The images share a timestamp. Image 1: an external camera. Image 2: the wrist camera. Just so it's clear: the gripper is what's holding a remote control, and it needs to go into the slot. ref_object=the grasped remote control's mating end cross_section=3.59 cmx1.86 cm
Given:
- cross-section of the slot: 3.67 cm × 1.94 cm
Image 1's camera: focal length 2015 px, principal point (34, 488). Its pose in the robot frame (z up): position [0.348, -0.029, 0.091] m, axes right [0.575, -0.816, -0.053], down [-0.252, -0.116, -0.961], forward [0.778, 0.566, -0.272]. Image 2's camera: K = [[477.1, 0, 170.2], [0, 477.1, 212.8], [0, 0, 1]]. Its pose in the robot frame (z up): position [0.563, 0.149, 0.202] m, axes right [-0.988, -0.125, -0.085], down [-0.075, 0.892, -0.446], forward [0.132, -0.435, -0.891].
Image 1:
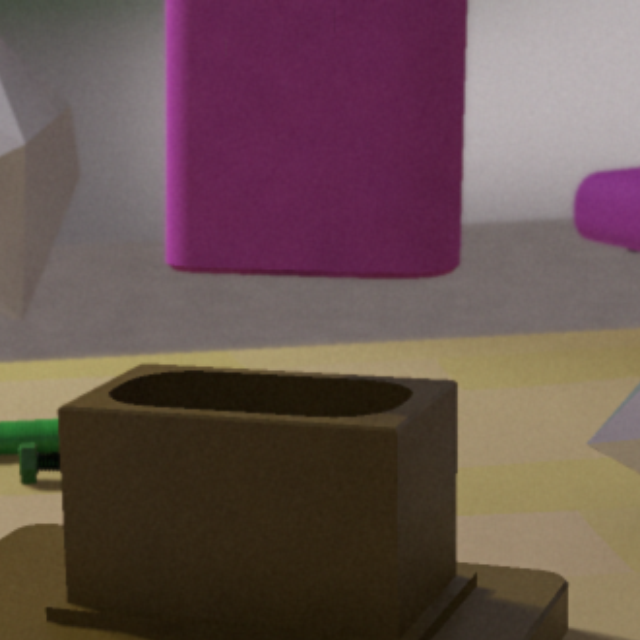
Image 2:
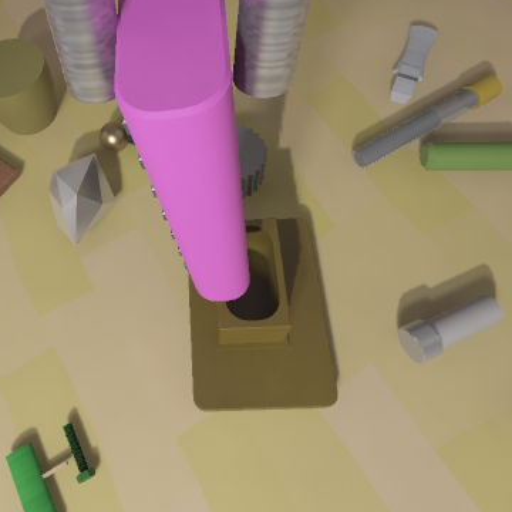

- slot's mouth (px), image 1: (258, 392)
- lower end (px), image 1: (310, 270)
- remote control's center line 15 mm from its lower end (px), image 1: (312, 146)
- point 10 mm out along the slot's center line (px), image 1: (256, 311)
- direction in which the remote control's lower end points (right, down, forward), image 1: [0.01, 0.98, 0.19]
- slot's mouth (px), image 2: (249, 270)
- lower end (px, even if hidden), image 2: (220, 251)
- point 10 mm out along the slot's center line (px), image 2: (251, 261)
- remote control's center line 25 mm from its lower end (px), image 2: (213, 220)
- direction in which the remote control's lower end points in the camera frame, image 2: [0.17, 0.44, 0.88]
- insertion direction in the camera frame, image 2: [0.09, 0.45, 0.89]
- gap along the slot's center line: 13.1 mm
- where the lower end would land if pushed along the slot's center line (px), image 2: (219, 264)
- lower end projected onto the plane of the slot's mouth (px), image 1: (312, 374)

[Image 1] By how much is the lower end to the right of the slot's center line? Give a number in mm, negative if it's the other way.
6.6

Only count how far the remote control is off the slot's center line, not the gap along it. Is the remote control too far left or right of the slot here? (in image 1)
right

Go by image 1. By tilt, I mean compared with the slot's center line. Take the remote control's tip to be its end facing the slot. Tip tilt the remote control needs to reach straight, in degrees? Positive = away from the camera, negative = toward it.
+5°

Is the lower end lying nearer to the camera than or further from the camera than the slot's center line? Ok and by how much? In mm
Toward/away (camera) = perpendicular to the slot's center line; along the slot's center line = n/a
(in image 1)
further, 9.0 mm

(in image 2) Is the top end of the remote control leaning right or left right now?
Left

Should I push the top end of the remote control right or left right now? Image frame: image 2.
Right
